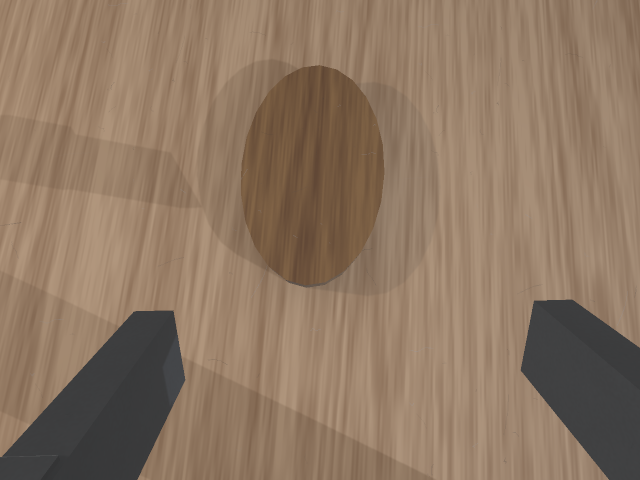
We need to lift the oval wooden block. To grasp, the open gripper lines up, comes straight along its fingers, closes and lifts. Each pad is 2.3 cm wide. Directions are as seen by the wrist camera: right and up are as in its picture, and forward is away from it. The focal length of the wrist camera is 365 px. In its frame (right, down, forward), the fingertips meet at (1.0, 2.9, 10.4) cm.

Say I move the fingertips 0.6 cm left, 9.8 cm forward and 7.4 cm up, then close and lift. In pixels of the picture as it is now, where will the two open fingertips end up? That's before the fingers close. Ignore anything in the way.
(236, 160) and (414, 156)

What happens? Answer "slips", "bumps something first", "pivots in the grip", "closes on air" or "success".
success

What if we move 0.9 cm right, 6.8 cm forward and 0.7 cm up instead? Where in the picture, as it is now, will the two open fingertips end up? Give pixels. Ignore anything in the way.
(253, 289) and (463, 284)

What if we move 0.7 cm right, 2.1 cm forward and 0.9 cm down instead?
(223, 353) and (511, 345)

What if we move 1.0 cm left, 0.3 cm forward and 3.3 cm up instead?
(148, 228) and (486, 220)

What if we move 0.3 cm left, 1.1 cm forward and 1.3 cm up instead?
(183, 295) and (497, 287)

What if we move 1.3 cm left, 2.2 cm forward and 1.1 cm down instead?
(167, 359) and (453, 351)

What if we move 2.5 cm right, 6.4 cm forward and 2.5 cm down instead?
(286, 360) and (501, 354)

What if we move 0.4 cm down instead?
(180, 359) and (526, 350)
